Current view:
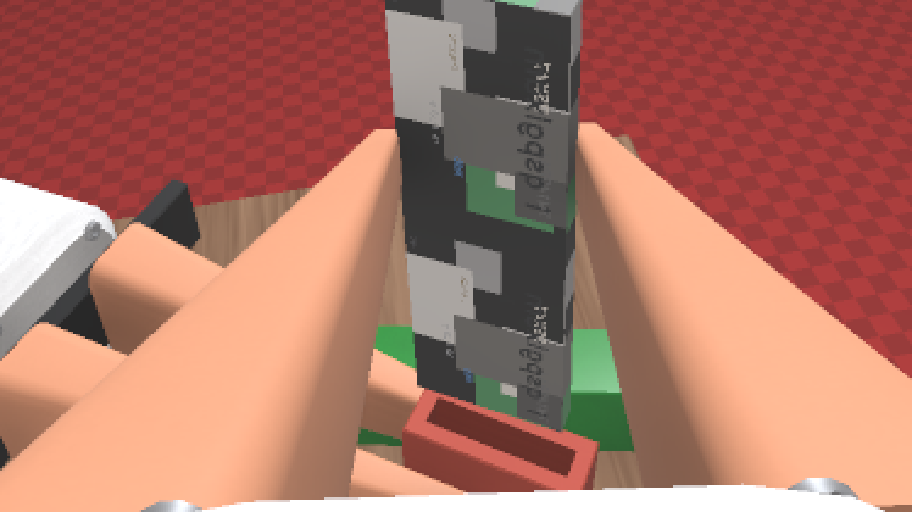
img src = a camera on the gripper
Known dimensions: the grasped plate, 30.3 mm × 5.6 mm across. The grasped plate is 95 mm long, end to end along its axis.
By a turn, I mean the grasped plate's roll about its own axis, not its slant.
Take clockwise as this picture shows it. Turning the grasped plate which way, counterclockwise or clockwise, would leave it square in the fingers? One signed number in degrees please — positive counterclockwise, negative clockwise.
+23

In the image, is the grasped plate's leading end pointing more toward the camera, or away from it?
away
